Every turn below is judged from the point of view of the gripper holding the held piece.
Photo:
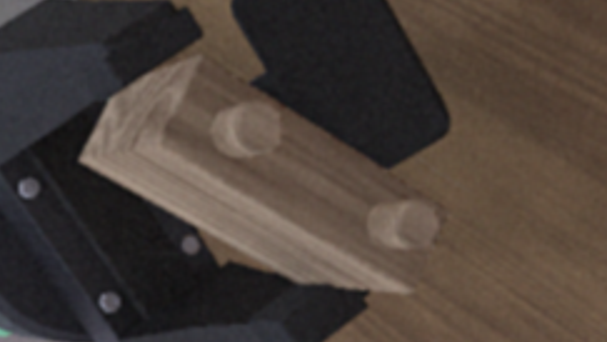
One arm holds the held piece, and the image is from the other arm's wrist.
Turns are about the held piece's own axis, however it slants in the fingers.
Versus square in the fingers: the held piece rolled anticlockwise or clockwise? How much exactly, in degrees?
Clockwise, 28°
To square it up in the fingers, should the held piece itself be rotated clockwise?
No
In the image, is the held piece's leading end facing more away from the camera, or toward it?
Toward
